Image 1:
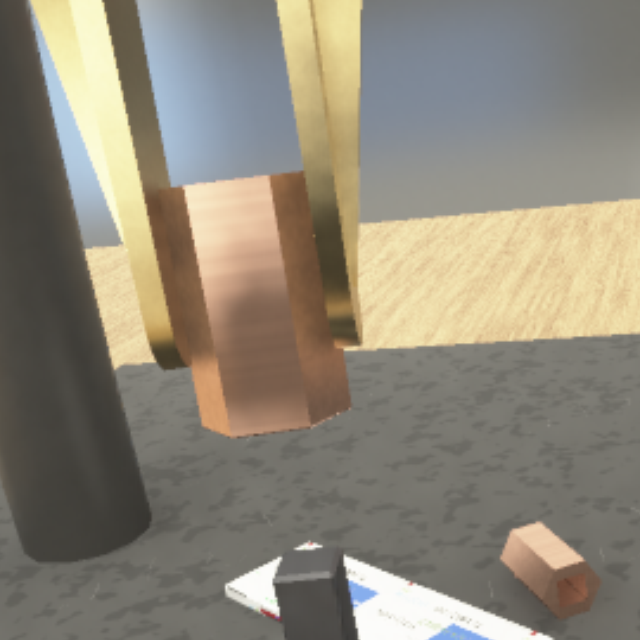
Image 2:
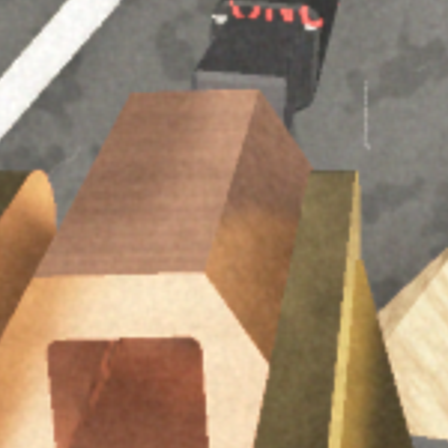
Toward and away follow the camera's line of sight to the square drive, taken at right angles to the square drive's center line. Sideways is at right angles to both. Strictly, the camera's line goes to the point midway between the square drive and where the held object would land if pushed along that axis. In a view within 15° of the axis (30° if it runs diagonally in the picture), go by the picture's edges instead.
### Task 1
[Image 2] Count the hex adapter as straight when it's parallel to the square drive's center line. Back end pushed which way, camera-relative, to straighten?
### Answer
Toward the camera.
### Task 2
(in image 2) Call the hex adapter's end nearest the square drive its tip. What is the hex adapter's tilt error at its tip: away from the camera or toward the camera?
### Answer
The tip is off by 6° toward the camera.
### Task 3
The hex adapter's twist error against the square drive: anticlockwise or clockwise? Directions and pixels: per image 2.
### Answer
The twist error is anticlockwise.
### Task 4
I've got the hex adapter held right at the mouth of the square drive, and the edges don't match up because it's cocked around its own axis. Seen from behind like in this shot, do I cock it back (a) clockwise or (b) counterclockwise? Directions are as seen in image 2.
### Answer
a
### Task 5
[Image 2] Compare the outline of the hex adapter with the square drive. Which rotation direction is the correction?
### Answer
Clockwise
